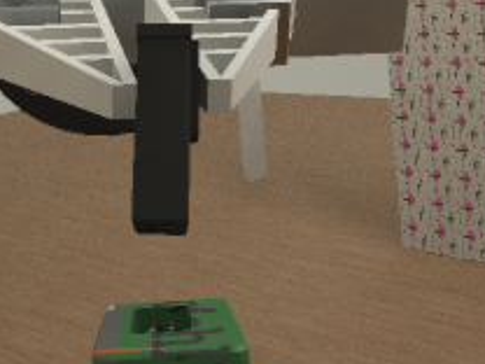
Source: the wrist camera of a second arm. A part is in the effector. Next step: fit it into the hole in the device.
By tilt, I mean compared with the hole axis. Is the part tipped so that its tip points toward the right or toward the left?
Its tip points toward the left.
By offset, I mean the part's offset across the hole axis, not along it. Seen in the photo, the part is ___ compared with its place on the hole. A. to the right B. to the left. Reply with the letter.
A
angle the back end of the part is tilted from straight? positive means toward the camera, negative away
-14°
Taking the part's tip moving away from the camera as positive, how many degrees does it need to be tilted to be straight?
14°
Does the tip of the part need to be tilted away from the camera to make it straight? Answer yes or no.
yes
